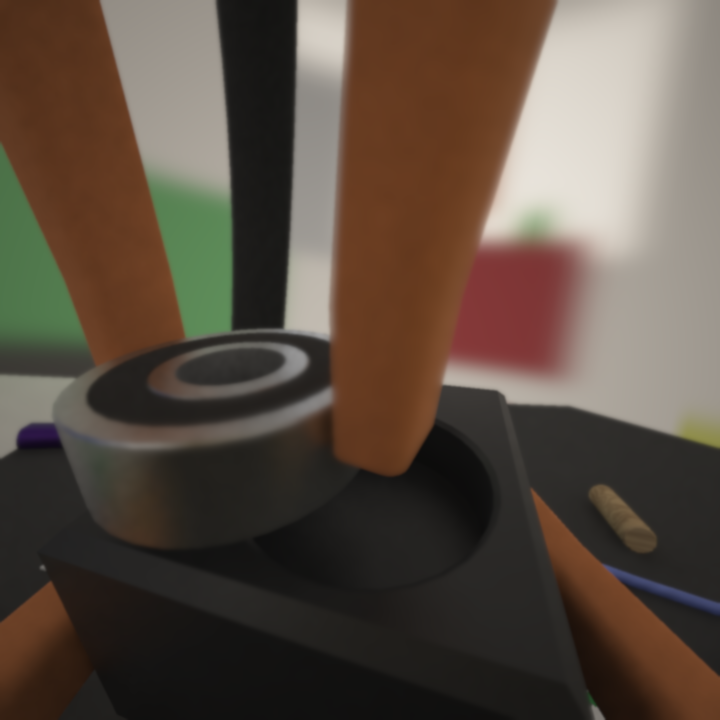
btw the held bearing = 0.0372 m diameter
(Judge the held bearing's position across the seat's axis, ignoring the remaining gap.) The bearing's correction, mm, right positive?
17.9 mm

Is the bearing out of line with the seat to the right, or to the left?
left
